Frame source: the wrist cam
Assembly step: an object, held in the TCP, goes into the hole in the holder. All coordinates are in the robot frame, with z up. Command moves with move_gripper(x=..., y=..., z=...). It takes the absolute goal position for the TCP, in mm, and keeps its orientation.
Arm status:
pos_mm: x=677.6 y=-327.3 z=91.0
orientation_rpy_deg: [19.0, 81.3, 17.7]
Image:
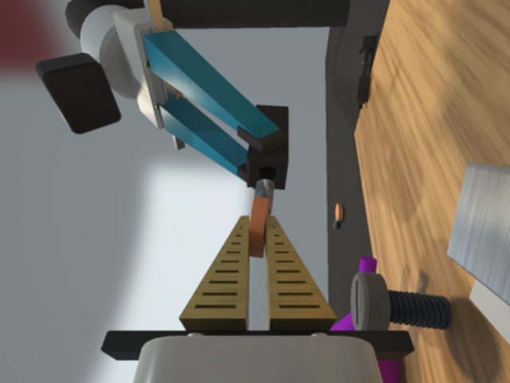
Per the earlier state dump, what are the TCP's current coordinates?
x=677.6 y=-327.3 z=91.0
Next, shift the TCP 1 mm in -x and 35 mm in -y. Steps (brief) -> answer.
Now at x=677.6 y=-327.3 z=91.0
Move by x=-1.0 y=-35.0 z=0.0
x: 677.6 - 1.0 = 676.6
y: -327.3 - 35.0 = -362.3
z: 91.0 + 0.0 = 91.0
Answer: move_gripper(x=676.6, y=-362.3, z=91.0)
